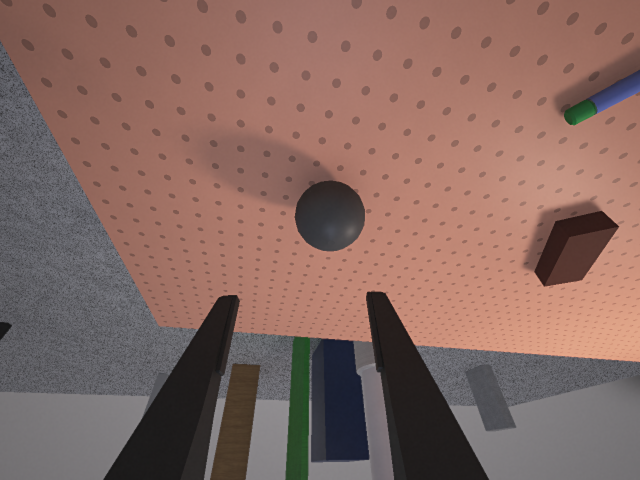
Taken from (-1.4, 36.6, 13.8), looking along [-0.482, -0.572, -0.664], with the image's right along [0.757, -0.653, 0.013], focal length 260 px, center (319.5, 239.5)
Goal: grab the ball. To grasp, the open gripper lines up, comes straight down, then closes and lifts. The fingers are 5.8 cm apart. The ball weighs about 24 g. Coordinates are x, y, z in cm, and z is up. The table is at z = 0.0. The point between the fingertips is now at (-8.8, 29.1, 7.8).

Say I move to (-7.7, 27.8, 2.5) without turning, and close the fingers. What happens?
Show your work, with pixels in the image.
Open fingertips: (285, 220) and (382, 217)
Their height above the table: 2.5 cm
Way in: clear.
The fingers overlap it by 1.7 cm from their tips.
Width at the pads: 4.0 cm
Once gripped, the pads press on it about 10° from head-on.
Weight: about 24 g
Center of mass: (329, 216), 0.2 cm horizontally from the middle of where it's gripped
The pads can hold that.
Answer: It's held firmly, and lifts cleanly.

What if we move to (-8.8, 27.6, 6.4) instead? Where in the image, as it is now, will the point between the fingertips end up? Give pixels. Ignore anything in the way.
(323, 283)

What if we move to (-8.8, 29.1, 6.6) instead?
(303, 274)

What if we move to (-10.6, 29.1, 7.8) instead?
(276, 307)

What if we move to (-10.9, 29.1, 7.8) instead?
(272, 309)
